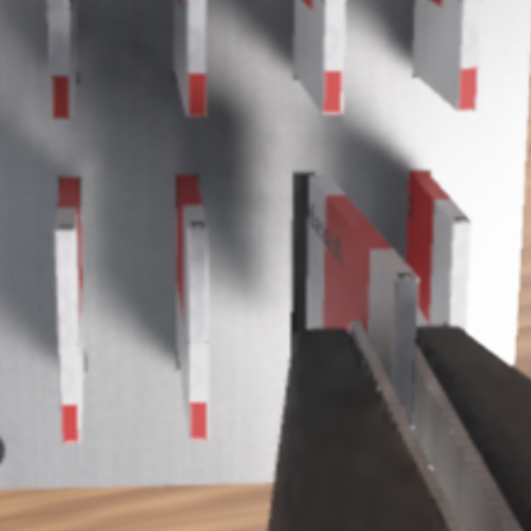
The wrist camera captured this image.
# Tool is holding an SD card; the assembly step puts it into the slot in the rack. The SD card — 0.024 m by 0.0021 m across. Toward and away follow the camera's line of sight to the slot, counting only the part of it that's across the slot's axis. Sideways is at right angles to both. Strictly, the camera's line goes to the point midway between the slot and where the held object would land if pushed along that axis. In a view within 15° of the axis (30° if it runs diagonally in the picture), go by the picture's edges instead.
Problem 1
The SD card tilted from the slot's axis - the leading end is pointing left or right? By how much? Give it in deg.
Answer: Left, 4.2°
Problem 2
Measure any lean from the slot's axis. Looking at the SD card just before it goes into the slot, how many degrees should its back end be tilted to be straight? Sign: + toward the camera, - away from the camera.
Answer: +3.2°
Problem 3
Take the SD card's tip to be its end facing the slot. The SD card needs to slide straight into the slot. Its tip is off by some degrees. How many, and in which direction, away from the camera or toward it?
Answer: 3.2 degrees, toward the camera.
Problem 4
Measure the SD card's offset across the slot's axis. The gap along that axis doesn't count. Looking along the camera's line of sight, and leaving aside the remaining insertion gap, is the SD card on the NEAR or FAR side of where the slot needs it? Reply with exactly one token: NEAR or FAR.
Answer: NEAR
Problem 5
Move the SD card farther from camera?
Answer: Yes
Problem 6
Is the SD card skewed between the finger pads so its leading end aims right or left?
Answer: Left
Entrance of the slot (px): [302, 271]
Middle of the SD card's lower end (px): [316, 277]
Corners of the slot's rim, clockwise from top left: [292, 172], [315, 171], [312, 367], [289, 368]
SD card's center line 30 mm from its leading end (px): [395, 396]
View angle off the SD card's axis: 25.1°
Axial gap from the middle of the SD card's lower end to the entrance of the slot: 9.1 mm
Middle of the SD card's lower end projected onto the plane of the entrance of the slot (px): [304, 251]
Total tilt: 5.3°
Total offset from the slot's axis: 2.6 mm
